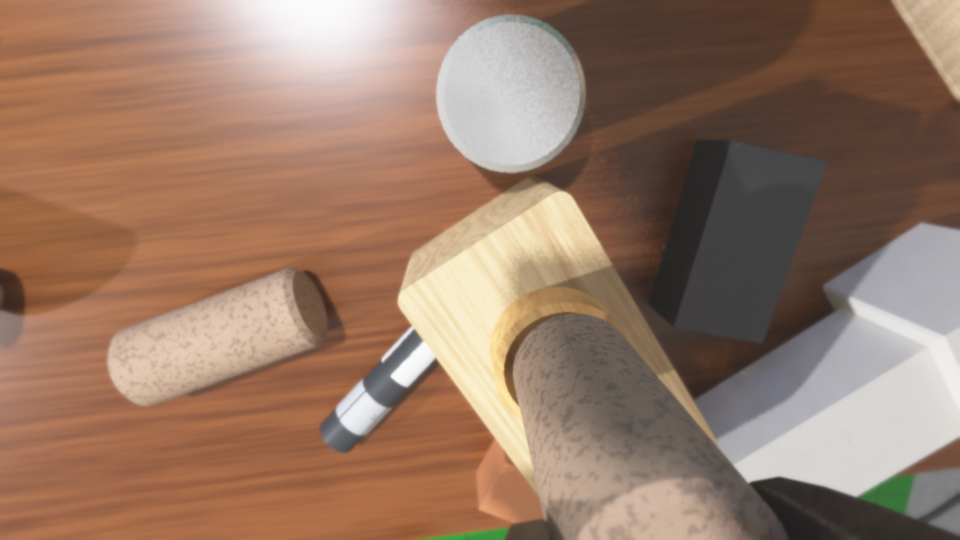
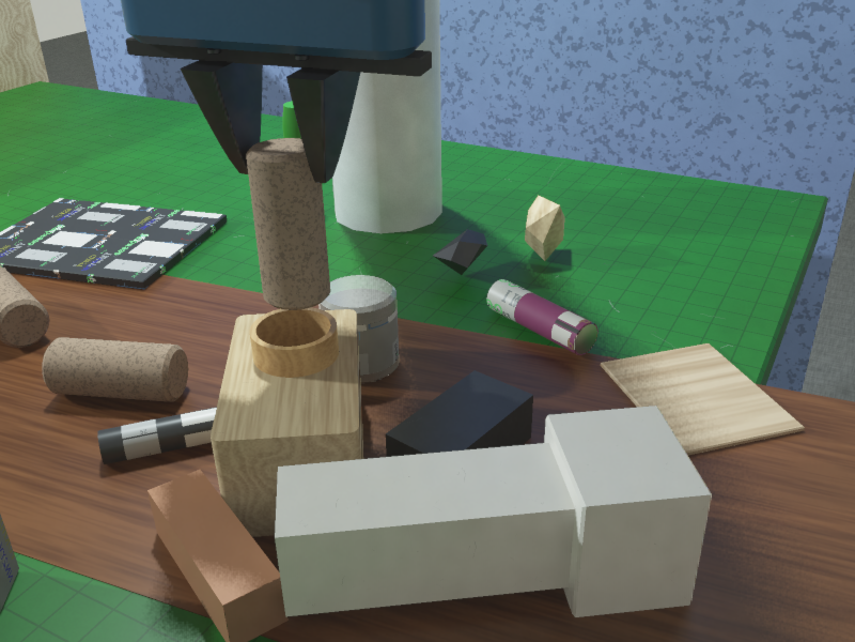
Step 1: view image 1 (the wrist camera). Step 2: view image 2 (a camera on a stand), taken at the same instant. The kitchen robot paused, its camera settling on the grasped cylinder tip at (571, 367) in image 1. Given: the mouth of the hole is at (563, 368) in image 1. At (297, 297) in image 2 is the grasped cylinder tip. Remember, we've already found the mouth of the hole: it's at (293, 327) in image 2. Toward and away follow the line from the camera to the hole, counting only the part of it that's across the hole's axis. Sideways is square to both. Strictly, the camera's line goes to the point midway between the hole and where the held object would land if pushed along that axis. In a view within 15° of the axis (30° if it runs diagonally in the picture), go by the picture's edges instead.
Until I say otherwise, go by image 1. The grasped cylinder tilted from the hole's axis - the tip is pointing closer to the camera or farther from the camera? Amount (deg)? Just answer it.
2 deg farther
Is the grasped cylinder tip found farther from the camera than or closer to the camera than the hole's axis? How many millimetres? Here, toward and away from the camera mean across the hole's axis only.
5.4 mm closer
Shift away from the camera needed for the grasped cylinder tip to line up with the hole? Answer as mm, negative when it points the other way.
5.4
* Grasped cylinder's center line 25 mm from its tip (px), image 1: (599, 423)
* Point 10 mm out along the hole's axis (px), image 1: (572, 387)
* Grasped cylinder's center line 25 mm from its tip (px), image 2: (291, 240)
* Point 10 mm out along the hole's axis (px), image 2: (291, 305)
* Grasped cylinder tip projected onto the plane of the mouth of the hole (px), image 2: (299, 320)
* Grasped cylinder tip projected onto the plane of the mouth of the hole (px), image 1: (561, 348)
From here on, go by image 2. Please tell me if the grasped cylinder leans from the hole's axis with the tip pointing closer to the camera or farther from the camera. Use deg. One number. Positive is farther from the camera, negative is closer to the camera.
-2
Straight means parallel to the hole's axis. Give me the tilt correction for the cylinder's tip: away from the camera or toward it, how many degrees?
Away from the camera, 2°
